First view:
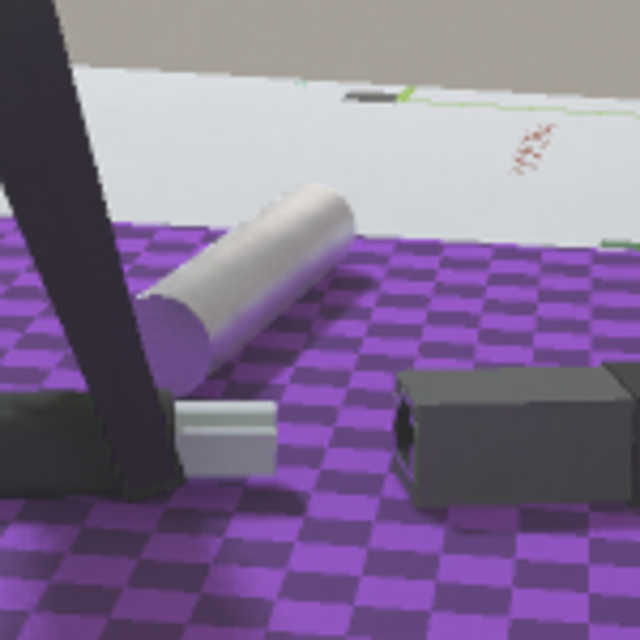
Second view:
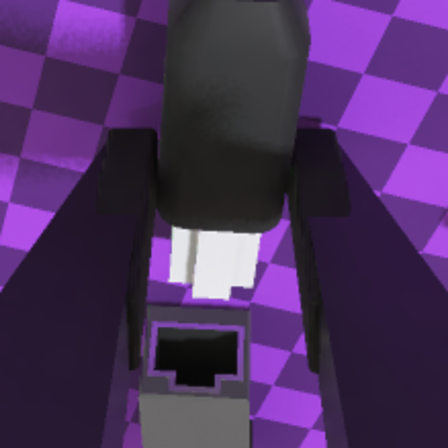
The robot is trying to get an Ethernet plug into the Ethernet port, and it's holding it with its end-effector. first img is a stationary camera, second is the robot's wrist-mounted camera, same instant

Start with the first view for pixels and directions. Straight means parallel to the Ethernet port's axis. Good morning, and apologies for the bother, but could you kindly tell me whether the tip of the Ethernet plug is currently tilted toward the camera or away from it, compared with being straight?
Toward
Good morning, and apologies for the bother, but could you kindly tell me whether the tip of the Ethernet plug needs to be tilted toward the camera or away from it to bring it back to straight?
Away
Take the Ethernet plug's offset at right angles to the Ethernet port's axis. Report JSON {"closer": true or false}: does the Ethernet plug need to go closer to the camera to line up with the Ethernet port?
{"closer": true}
